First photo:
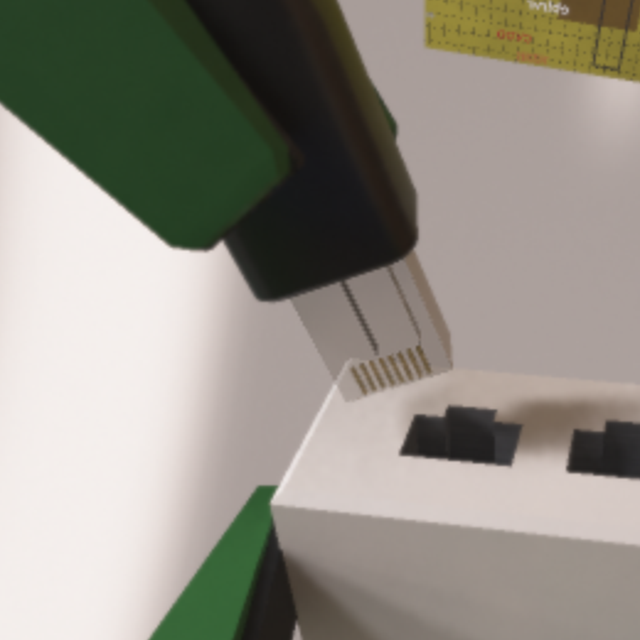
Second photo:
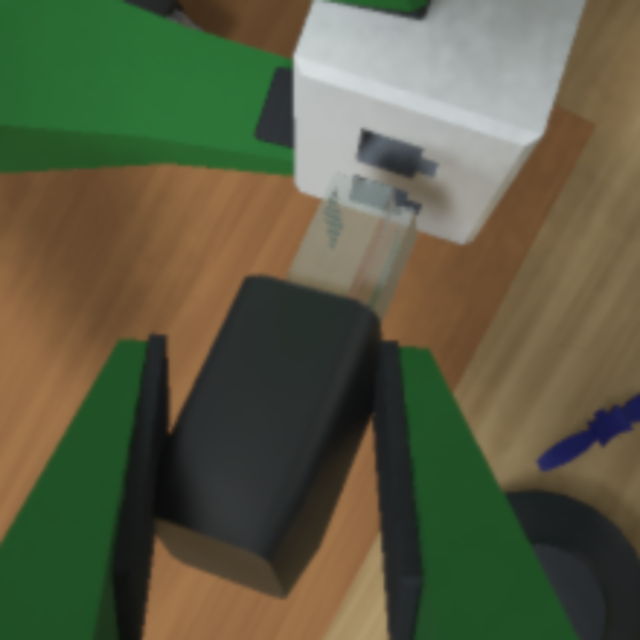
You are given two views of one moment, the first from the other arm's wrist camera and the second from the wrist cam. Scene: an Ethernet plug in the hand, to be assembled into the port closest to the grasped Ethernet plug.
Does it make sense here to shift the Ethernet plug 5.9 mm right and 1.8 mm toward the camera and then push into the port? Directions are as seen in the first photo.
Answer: No. Tilt the Ethernet plug's back end 17° right, pivoting on its tip. Roll it 15° clockwise, as seen from its back end. Then make that move, and guide it straight in.
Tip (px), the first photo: (399,369)
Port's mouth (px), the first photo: (461,439)
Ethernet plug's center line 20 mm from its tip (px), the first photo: (318,201)
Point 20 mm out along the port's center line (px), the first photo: (452,278)
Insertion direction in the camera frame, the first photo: [0.01, 0.77, 0.63]
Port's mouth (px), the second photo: (388,154)
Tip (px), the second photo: (369,210)
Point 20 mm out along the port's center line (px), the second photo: (333,316)
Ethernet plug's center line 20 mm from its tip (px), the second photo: (301,364)
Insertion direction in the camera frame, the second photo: [0.33, -0.93, 0.17]
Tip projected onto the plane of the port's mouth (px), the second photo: (393,138)
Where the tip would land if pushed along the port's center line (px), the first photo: (406,433)
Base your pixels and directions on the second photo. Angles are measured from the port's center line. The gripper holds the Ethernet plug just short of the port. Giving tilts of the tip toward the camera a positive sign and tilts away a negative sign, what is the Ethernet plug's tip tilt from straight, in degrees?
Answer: -16°
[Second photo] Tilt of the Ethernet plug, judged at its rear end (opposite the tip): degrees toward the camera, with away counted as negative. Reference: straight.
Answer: 16°
